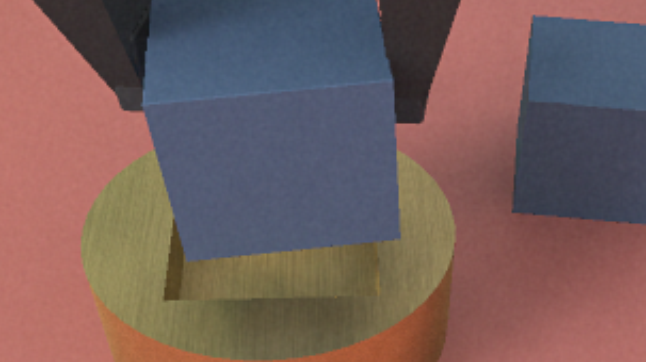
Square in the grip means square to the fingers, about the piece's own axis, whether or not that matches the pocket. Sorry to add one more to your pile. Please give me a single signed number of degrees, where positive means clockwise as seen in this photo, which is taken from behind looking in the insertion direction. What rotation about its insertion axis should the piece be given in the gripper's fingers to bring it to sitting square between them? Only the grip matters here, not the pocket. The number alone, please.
14

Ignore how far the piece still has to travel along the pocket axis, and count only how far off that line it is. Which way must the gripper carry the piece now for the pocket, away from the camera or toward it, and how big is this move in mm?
Away from the camera, 3.5 mm.

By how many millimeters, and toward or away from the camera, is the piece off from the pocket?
3.5 mm toward the camera.

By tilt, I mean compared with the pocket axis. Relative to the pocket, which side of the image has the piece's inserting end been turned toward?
Right

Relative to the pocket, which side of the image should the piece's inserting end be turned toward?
Left

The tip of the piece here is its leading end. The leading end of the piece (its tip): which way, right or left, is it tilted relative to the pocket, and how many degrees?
Right, 3°

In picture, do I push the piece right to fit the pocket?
No

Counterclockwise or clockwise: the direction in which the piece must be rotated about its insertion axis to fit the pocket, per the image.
clockwise
